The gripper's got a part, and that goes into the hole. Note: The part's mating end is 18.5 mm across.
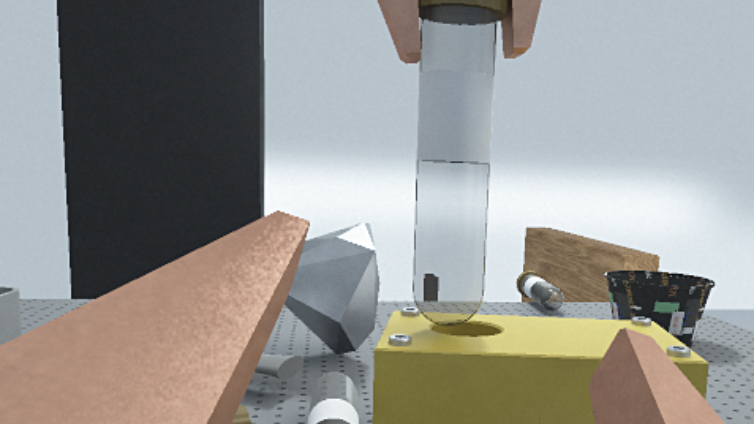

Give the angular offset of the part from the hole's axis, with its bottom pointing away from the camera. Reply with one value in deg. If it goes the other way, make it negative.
0
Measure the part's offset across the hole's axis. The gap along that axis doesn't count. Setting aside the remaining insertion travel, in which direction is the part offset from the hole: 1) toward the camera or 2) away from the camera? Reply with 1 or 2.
1
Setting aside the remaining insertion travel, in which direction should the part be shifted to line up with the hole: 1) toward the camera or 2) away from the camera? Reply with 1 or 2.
2
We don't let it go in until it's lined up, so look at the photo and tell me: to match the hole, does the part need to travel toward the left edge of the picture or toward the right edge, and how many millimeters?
Toward the right edge, 5.2 mm
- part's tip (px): (447, 324)
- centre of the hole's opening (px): (466, 327)
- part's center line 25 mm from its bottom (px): (450, 228)
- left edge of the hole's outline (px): (431, 326)
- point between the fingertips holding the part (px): (464, 58)
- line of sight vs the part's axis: 78 degrees
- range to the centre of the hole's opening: 18.6 cm
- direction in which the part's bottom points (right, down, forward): [-0.04, 0.99, 0.16]
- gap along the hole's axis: 1.5 mm
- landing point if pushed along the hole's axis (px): (446, 330)
